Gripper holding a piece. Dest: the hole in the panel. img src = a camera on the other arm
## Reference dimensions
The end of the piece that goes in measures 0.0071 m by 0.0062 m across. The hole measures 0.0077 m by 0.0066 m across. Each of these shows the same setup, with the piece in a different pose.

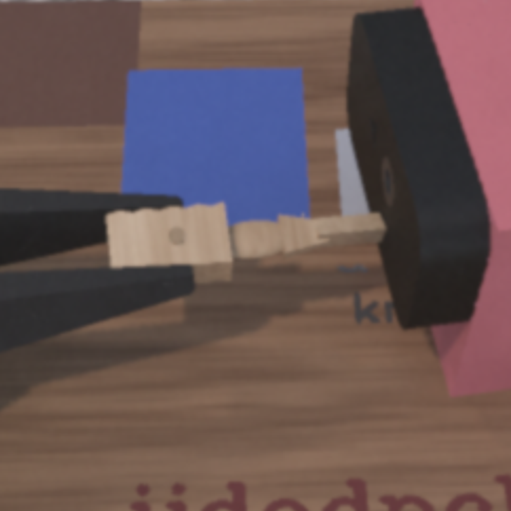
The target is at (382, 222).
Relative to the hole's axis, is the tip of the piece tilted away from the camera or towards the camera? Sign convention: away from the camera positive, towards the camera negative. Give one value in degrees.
1.8
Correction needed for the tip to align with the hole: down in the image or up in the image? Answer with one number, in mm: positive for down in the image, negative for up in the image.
-1.3
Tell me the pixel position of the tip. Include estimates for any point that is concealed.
(382, 227)
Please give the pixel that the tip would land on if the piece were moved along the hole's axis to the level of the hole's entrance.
(383, 227)

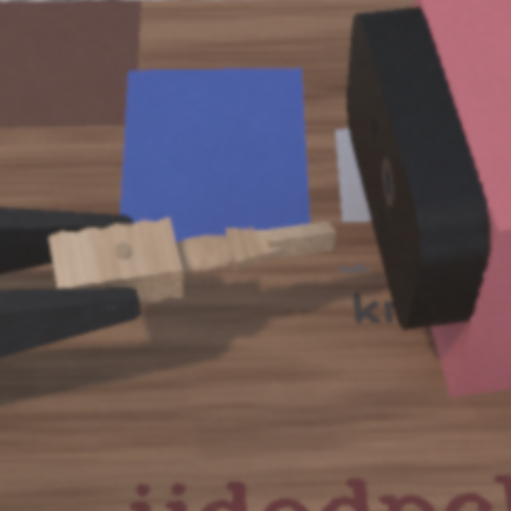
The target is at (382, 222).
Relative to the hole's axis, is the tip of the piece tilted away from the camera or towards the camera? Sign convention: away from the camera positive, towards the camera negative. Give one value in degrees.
5.9
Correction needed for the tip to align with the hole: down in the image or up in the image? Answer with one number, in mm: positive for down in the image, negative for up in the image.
-1.4
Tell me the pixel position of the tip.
(332, 234)
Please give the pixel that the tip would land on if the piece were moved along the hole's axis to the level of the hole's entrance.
(386, 227)

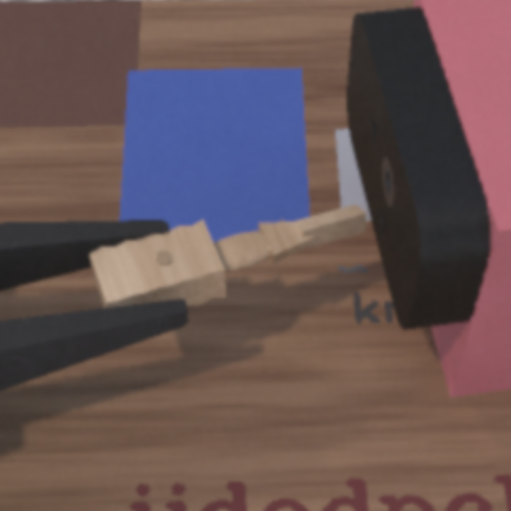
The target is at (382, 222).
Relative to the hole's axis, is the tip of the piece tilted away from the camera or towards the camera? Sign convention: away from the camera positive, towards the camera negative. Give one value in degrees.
7.4
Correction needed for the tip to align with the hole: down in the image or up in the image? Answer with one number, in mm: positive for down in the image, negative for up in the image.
2.0
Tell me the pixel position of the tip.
(362, 216)
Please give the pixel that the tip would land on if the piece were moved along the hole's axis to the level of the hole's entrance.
(381, 214)

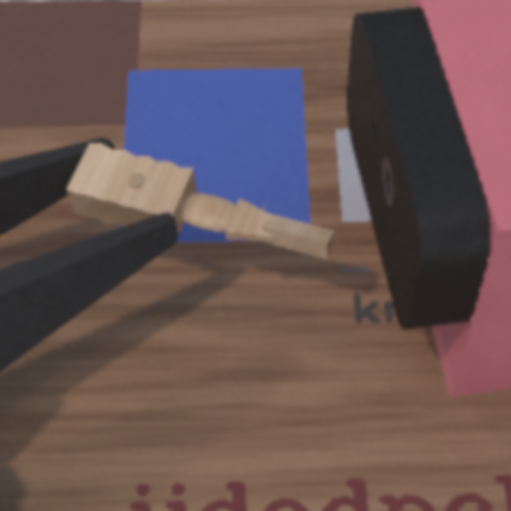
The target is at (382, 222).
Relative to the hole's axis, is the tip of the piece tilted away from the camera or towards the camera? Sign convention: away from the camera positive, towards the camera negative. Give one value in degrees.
-17.7
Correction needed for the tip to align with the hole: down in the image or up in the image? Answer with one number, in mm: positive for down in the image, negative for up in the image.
-3.8
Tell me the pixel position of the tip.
(329, 244)
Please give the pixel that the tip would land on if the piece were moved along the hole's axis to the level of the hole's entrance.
(383, 237)

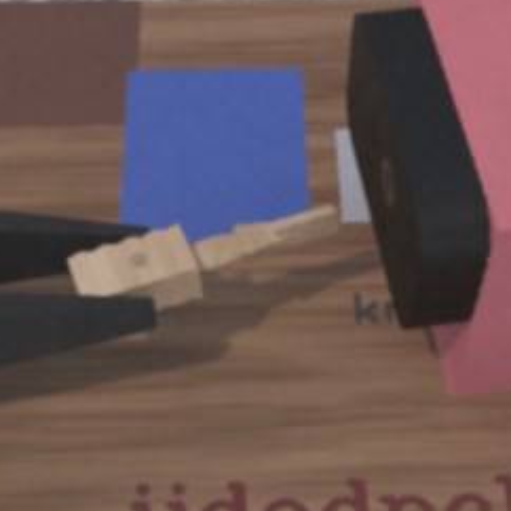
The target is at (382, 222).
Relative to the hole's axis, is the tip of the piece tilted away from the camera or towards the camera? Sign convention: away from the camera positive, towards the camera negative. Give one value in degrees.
7.0
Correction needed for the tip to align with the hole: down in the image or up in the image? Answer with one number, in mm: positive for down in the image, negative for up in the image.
3.0
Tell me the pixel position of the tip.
(335, 215)
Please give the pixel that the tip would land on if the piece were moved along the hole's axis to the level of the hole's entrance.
(376, 210)
